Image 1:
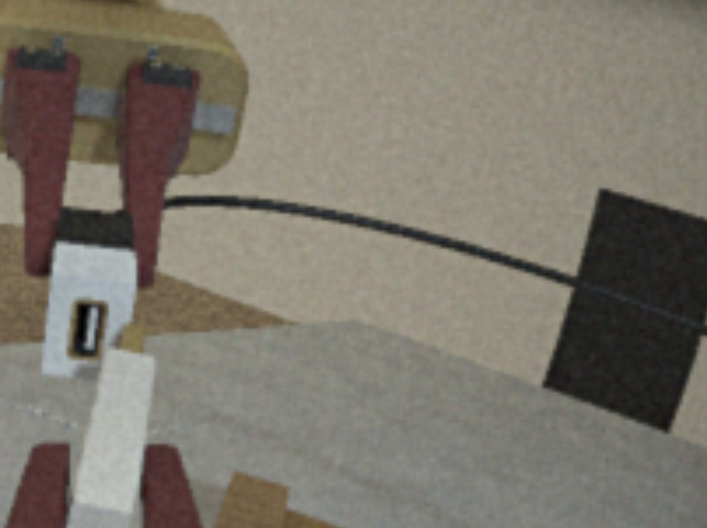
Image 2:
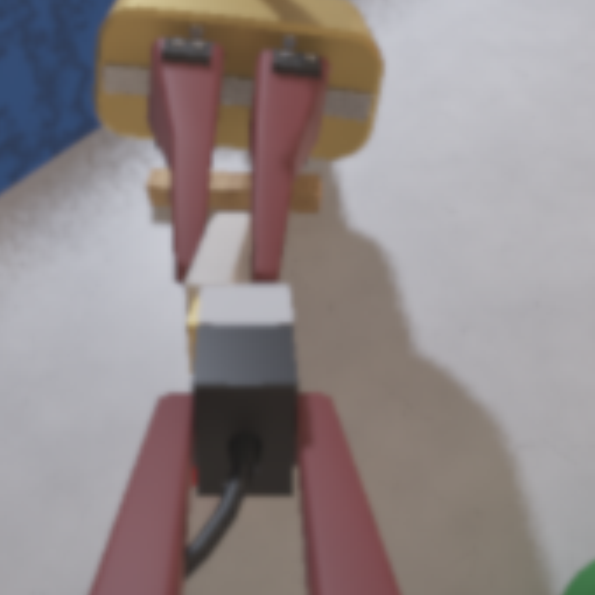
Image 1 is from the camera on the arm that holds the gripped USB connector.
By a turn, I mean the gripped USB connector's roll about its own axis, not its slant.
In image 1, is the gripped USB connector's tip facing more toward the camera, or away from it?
away

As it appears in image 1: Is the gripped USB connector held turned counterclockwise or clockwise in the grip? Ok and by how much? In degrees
clockwise, 9 degrees

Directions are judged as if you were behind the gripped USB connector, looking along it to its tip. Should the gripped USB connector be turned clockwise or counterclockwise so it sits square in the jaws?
counterclockwise

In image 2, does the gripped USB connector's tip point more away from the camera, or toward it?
toward
